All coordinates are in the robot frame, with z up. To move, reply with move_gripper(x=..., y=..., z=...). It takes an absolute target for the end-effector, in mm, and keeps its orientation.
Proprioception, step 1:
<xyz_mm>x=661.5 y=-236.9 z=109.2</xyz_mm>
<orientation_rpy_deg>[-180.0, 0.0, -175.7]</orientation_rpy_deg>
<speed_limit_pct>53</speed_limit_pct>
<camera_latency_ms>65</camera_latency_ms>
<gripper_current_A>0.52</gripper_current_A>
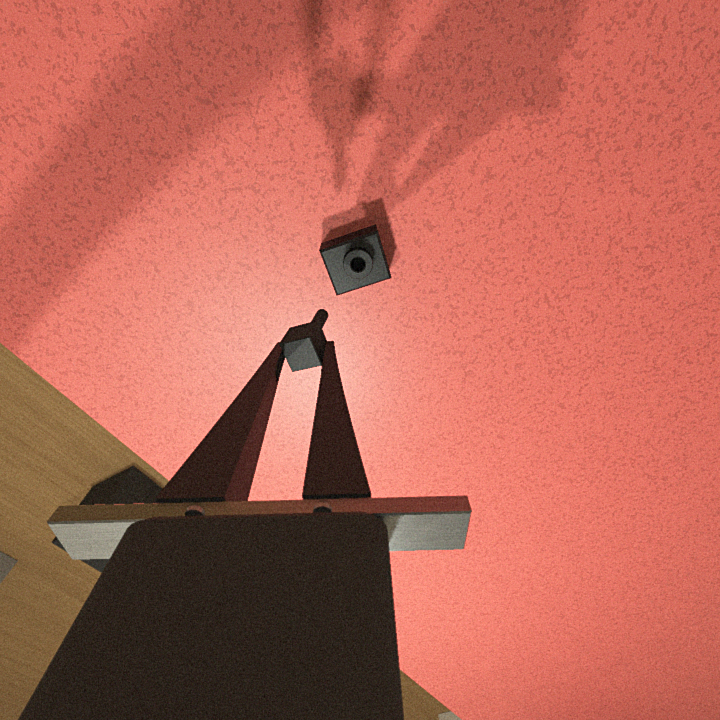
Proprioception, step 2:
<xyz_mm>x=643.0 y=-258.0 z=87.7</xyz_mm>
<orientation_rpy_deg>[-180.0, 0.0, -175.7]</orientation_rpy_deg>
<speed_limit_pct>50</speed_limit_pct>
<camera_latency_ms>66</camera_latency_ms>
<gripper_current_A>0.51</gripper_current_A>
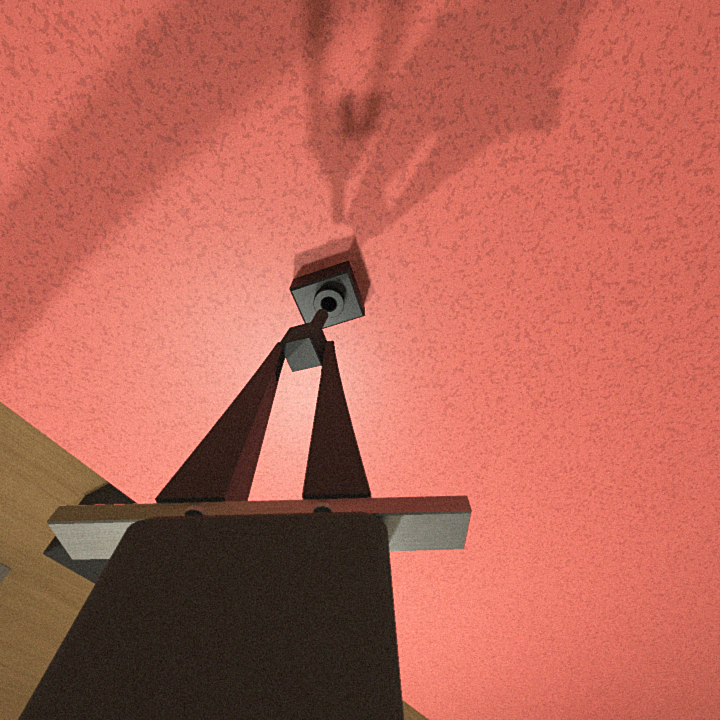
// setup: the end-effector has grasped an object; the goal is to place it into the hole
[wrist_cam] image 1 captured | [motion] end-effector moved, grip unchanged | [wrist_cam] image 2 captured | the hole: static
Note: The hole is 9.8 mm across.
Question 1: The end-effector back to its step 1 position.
move_gripper(x=661.5, y=-236.9, z=109.2)
